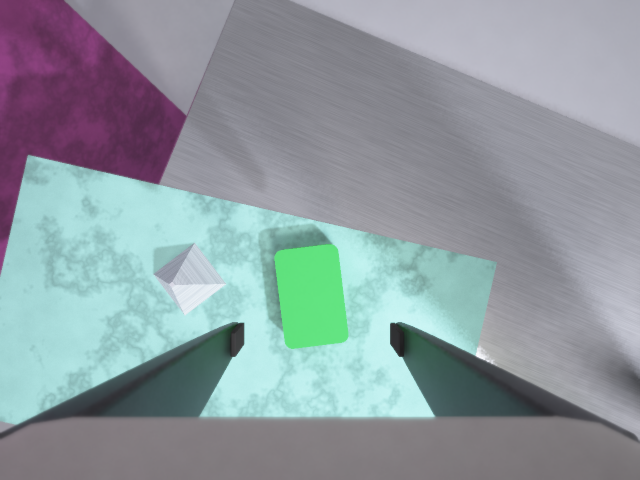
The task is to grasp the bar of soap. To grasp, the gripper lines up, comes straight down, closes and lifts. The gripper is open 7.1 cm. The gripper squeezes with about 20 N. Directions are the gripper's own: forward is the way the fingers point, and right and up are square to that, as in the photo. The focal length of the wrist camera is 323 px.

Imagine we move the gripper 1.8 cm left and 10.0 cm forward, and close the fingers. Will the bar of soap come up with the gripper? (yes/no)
no

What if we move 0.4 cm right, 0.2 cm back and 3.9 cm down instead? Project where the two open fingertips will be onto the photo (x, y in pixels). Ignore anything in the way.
(252, 416) and (399, 416)

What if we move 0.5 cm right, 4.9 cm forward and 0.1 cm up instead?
(270, 309) and (381, 309)

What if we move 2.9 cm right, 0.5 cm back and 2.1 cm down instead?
(304, 380) and (454, 380)

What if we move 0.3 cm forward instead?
(245, 331) and (387, 331)

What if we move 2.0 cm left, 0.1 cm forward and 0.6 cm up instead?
(205, 320) and (349, 320)

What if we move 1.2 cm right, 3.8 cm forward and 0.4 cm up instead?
(279, 308) and (396, 308)

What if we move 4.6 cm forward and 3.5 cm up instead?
(261, 256) and (374, 256)

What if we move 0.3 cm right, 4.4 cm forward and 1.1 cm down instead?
(264, 331) and (378, 331)
